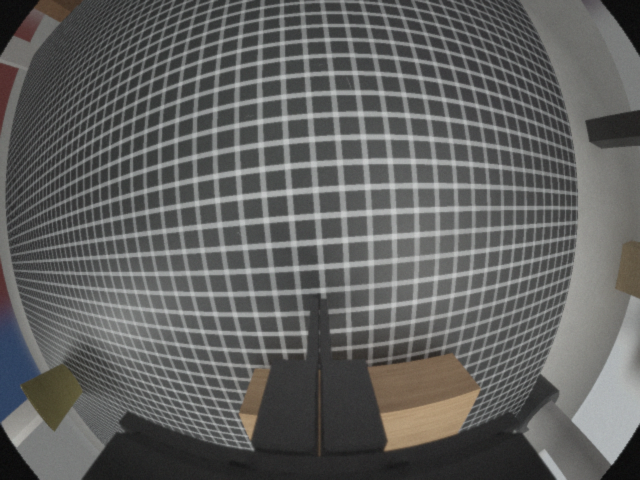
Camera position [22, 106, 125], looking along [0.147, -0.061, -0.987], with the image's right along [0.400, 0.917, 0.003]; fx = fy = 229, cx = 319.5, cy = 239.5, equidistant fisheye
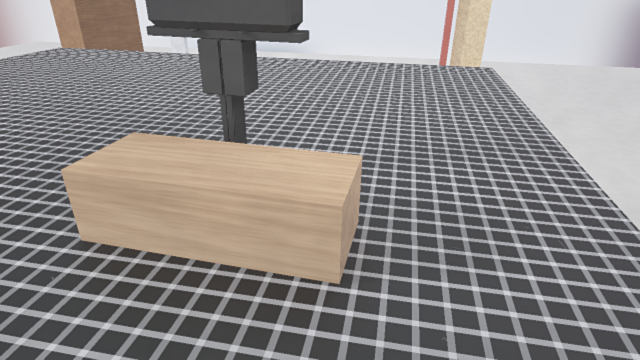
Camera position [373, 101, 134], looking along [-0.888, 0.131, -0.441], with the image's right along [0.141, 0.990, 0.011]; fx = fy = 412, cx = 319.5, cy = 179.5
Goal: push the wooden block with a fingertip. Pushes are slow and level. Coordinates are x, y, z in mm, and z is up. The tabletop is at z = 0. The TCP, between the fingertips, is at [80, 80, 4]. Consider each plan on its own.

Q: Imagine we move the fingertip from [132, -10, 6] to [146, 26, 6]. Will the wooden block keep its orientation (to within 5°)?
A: Yes.

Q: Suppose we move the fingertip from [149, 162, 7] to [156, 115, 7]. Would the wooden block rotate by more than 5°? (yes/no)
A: yes

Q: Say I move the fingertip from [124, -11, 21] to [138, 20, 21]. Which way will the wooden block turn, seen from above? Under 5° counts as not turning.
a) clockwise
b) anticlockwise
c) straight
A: c

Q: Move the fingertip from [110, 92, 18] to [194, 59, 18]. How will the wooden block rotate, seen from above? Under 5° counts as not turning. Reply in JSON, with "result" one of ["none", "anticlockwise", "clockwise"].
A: {"result": "anticlockwise"}

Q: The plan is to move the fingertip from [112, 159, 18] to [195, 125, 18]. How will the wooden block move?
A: It slides, and turns clockwise by about 30° (seen from above).

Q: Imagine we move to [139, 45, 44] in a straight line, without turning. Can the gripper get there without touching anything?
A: No.
